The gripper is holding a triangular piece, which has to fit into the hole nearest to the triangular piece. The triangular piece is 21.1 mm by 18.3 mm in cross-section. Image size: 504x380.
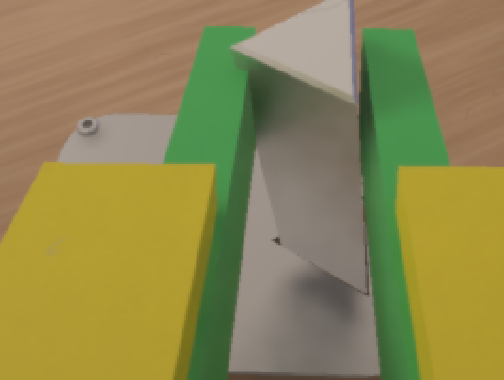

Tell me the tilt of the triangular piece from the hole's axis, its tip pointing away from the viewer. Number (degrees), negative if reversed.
8
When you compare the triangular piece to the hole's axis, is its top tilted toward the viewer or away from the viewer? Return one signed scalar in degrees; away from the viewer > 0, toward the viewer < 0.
-8
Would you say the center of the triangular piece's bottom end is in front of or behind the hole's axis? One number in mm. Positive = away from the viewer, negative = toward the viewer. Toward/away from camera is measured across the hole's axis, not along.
-6
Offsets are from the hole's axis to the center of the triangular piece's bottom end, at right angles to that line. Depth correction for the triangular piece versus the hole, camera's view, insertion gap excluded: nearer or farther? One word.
farther
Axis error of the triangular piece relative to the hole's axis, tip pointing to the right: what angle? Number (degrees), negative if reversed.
4
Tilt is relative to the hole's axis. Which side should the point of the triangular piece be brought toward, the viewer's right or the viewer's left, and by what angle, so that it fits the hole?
The viewer's left, 4°
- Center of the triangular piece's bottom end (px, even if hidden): [336, 246]
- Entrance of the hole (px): [335, 241]
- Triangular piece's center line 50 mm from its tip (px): [323, 134]
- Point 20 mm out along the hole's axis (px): [338, 193]
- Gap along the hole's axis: 8 mm
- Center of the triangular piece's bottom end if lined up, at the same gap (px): [336, 223]
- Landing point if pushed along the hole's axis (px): [335, 264]
